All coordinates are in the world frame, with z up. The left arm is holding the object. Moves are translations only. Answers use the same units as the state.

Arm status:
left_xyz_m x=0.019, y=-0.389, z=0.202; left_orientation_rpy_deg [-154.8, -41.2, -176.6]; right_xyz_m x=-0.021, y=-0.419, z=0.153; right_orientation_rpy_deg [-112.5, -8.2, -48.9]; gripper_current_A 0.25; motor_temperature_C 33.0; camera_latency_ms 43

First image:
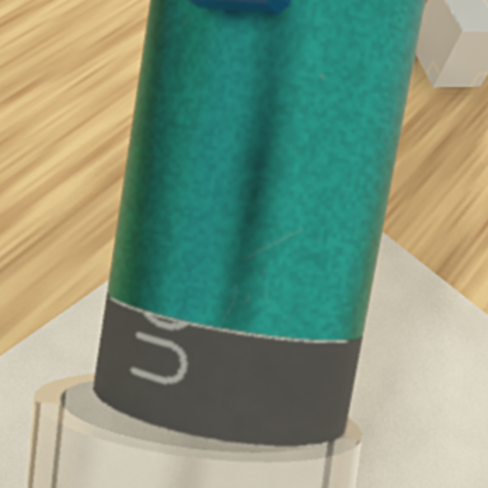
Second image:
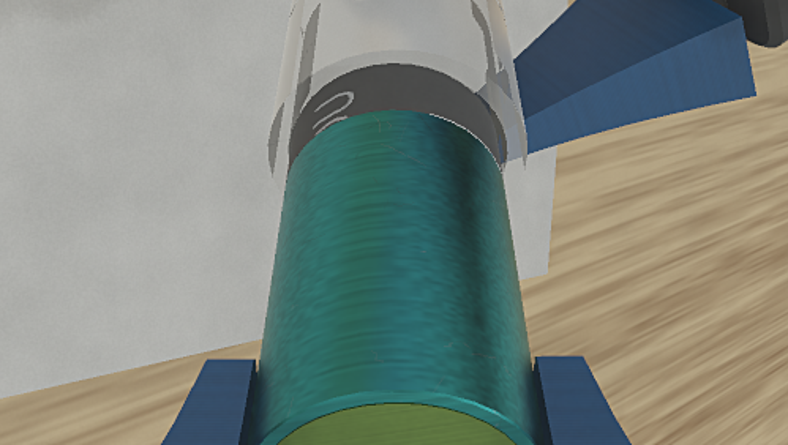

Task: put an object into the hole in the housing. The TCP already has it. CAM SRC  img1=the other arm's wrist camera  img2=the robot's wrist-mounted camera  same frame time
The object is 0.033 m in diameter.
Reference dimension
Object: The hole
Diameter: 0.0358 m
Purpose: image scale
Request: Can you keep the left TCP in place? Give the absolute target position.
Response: x=0.019, y=-0.389, z=0.202
